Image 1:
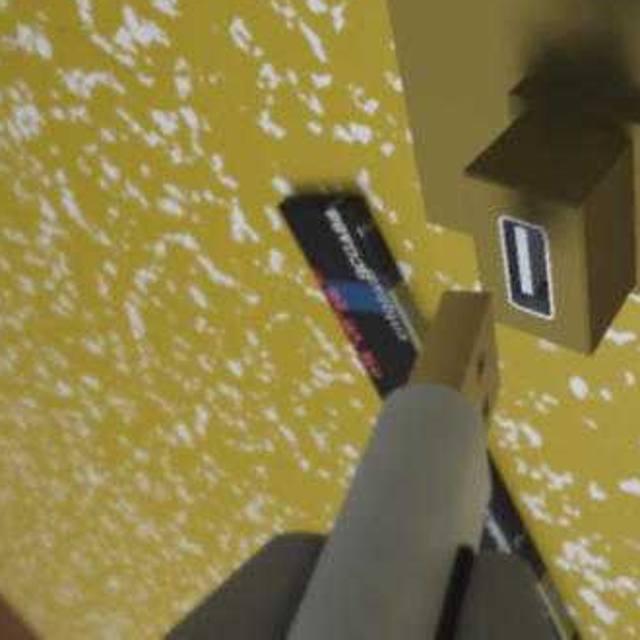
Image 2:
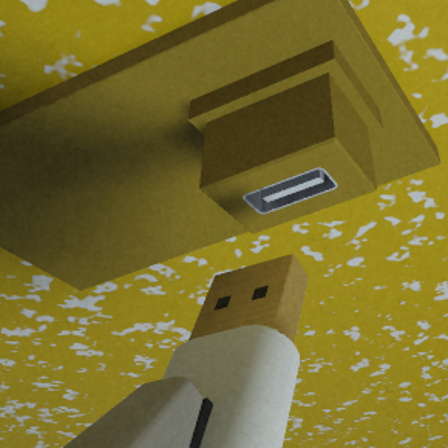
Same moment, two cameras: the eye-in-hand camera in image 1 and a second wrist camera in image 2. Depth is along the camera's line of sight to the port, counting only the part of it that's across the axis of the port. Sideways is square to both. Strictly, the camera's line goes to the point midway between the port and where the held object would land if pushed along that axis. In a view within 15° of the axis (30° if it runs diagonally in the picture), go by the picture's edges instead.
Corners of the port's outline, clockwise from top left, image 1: [501, 217], [543, 230], [552, 317], [512, 303]
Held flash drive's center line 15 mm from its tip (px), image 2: [228, 379]
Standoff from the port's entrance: 13.1 mm
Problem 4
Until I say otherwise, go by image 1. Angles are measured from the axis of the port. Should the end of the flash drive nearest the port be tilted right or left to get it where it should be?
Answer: right
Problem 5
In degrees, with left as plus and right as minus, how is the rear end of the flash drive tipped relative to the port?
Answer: -16°
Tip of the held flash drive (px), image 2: [261, 275]
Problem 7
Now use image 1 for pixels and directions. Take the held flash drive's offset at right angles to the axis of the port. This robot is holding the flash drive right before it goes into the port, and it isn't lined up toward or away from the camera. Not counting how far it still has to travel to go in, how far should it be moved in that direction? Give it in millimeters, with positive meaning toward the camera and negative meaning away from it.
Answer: -4.0 mm
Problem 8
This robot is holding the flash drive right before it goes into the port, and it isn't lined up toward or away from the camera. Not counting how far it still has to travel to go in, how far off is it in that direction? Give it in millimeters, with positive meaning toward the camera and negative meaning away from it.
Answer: +4.0 mm
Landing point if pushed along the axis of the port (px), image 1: [541, 250]
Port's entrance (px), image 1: [527, 268]
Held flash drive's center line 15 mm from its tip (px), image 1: [428, 479]
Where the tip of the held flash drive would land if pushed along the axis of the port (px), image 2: [262, 191]
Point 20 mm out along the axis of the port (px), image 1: [416, 410]
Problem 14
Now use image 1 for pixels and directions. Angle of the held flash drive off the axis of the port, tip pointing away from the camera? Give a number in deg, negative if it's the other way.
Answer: +14
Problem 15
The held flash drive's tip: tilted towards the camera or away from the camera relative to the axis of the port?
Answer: Away
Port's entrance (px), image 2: [290, 191]
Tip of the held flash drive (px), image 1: [473, 337]
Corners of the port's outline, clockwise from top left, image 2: [243, 196], [320, 167], [336, 186], [261, 213]
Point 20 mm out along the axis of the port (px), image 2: [294, 326]
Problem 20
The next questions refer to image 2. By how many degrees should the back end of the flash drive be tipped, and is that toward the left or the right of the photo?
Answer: 13°, toward the right.
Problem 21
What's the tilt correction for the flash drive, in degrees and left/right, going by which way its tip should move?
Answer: 13° left
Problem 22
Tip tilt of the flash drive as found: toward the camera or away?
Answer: As found, the tip is tilted 16° away from the camera.
